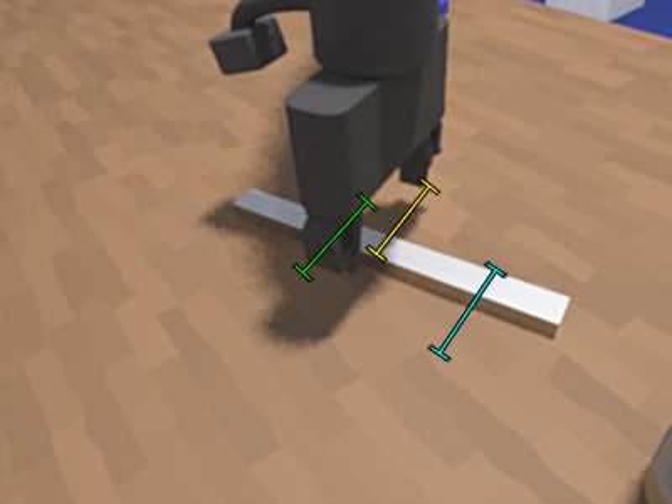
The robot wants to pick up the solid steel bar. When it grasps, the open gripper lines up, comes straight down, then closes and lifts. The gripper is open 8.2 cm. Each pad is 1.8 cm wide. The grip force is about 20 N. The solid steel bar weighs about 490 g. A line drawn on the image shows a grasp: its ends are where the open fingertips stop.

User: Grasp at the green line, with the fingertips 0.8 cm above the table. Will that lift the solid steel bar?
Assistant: Yes
